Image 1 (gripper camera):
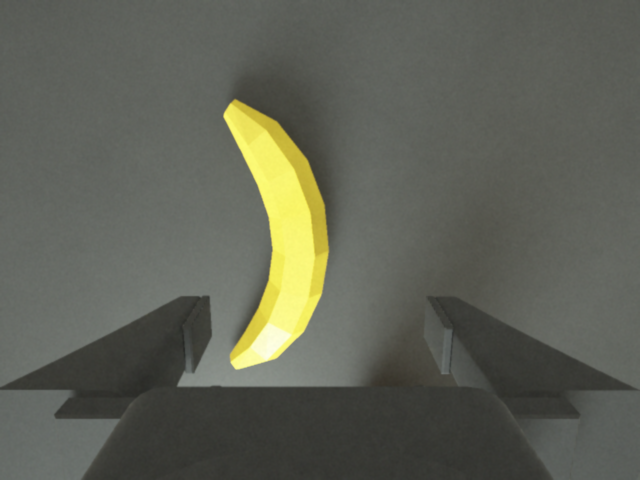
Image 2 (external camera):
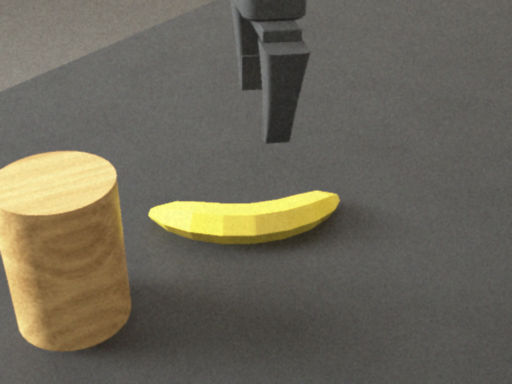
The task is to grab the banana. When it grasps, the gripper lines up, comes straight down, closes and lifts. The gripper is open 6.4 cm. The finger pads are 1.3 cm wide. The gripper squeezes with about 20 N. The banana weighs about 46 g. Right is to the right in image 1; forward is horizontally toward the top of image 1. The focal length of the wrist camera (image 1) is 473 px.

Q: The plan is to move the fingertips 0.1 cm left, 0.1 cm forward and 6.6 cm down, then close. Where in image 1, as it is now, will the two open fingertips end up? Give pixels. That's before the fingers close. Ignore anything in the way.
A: (242, 251) and (390, 251)

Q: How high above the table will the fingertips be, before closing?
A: 2.9 cm

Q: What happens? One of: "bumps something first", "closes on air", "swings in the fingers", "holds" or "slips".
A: closes on air
